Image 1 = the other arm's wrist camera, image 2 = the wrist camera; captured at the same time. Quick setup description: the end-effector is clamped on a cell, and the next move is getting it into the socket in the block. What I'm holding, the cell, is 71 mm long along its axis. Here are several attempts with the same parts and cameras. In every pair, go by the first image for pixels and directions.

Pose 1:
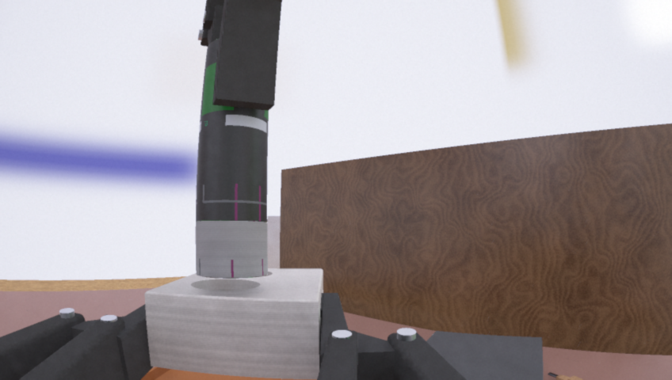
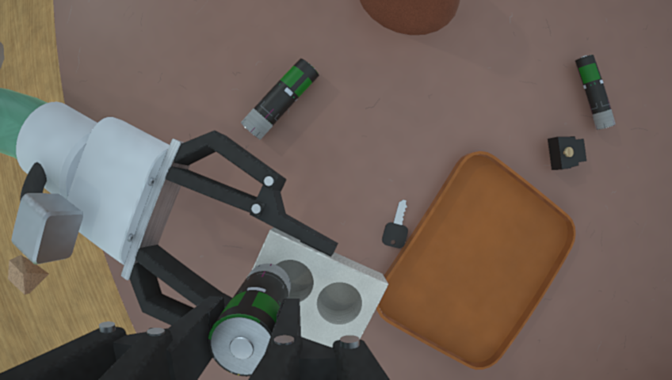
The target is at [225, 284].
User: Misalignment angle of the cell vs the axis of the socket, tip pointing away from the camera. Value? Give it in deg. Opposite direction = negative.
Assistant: -3
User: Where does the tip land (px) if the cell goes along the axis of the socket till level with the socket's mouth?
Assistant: [232, 290]

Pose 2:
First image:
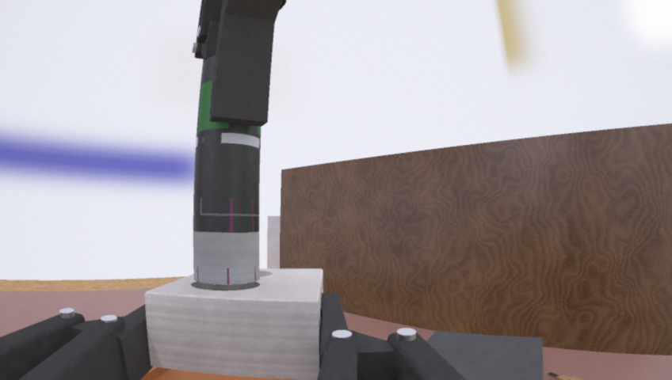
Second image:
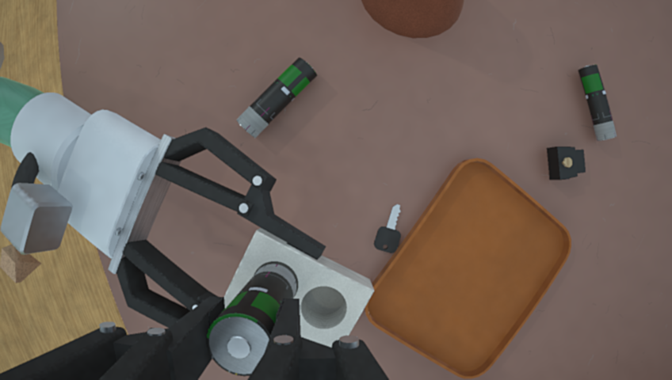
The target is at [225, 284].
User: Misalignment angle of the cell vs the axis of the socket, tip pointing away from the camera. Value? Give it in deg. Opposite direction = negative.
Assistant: 0
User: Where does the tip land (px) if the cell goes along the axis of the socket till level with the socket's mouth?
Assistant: [226, 284]

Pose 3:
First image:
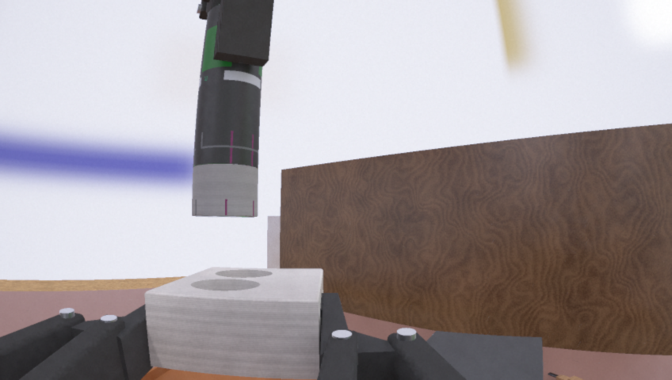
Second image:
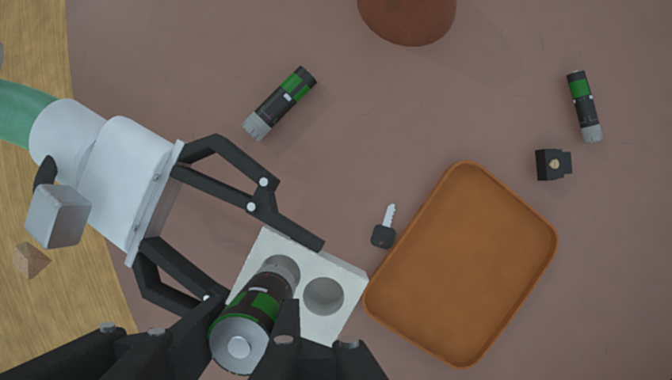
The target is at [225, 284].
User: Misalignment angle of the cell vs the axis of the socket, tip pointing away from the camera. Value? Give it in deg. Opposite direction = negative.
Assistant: 0
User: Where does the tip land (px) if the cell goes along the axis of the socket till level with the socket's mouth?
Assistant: [225, 284]

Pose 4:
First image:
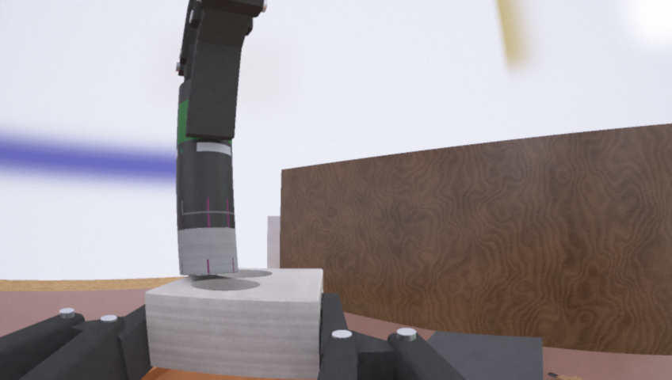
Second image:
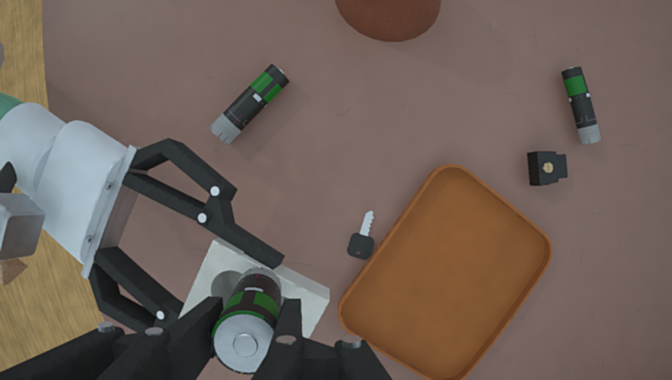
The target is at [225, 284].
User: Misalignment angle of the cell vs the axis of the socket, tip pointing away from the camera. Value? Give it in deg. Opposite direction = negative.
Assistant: -7
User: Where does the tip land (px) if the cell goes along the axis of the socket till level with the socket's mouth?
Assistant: [209, 278]

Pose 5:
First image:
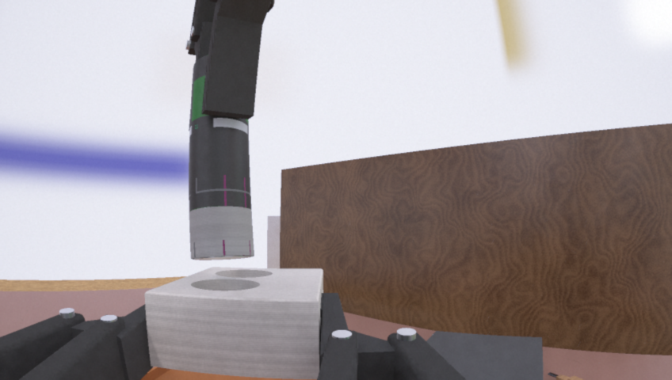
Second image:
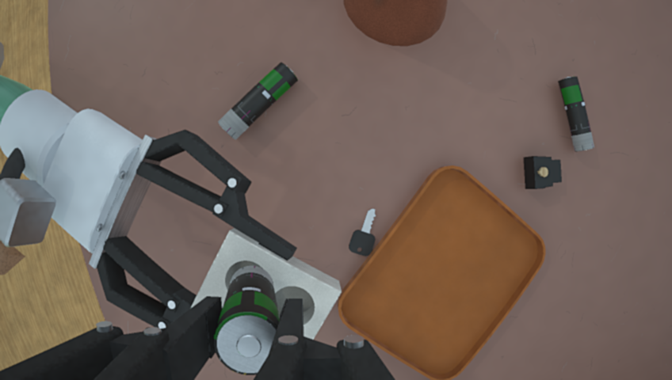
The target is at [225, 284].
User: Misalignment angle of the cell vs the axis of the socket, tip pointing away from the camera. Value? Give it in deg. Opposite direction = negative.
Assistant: -8
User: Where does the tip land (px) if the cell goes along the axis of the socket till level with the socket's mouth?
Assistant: [223, 282]
